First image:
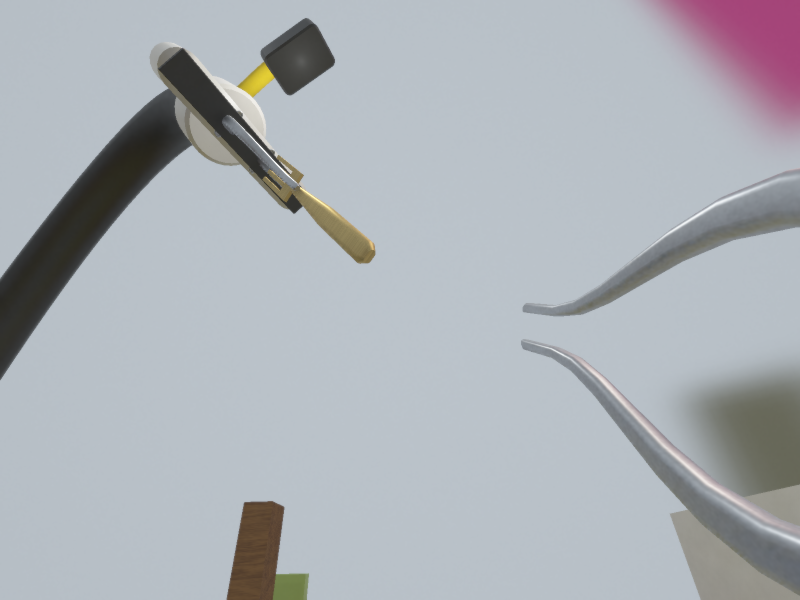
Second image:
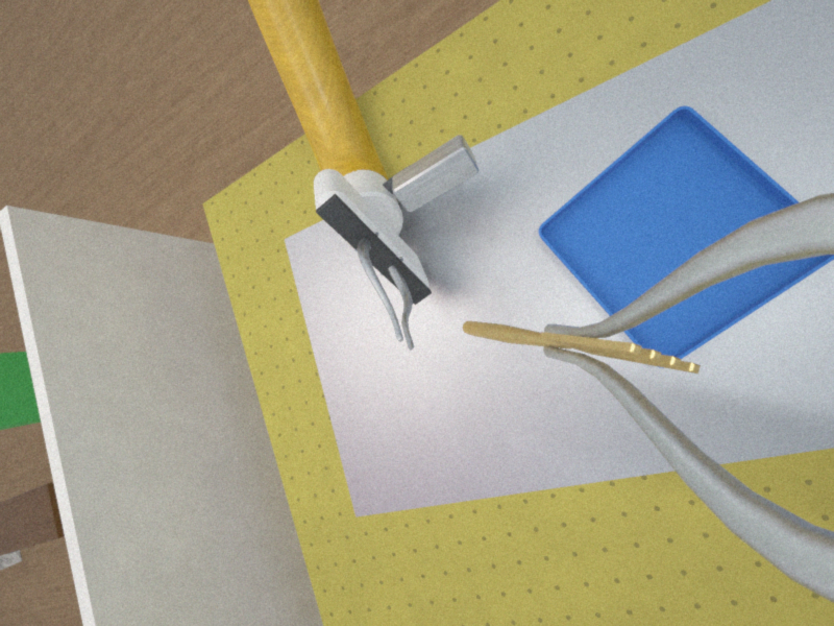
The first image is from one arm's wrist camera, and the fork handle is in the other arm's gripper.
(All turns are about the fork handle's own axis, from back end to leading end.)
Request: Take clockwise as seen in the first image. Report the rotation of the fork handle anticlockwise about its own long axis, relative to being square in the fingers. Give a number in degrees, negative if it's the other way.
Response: 15
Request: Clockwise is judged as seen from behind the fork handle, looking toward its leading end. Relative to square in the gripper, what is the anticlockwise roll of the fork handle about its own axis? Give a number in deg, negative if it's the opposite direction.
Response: -15
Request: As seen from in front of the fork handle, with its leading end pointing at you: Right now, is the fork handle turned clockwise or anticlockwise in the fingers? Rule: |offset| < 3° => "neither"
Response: anticlockwise
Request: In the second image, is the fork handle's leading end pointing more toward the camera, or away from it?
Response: away
